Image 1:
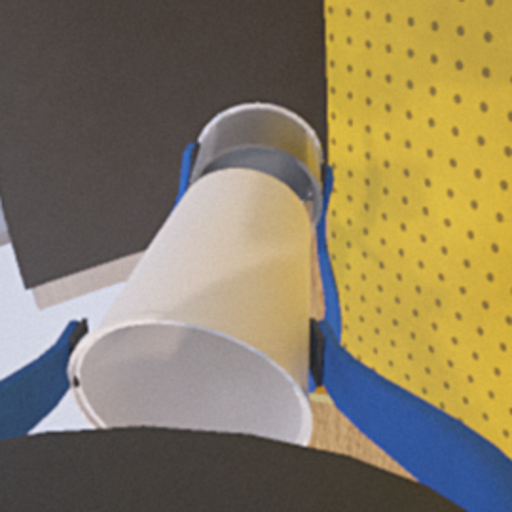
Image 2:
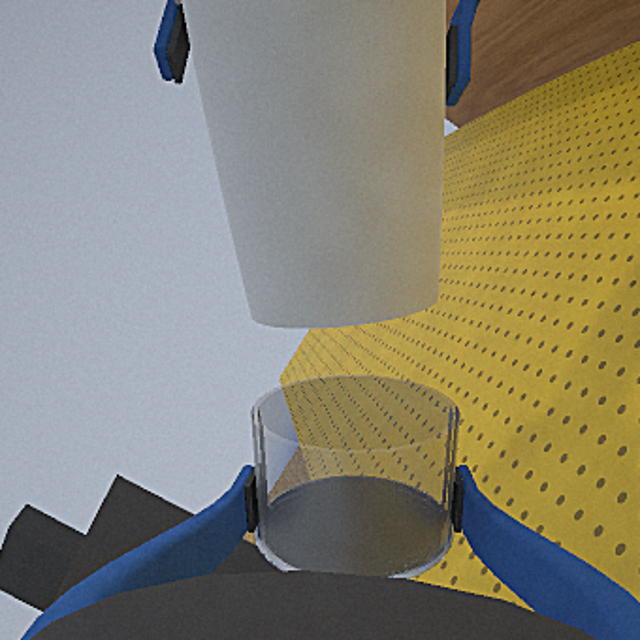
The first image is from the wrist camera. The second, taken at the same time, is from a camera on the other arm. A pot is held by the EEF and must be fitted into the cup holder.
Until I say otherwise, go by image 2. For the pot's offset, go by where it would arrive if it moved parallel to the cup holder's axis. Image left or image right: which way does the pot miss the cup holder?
Image left

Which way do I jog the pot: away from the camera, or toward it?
toward

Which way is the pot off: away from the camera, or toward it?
away

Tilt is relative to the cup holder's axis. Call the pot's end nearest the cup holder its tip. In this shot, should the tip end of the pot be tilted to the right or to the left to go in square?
It should be tilted to the left.

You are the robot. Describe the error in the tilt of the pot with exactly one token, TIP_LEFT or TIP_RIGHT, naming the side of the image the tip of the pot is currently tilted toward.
TIP_RIGHT
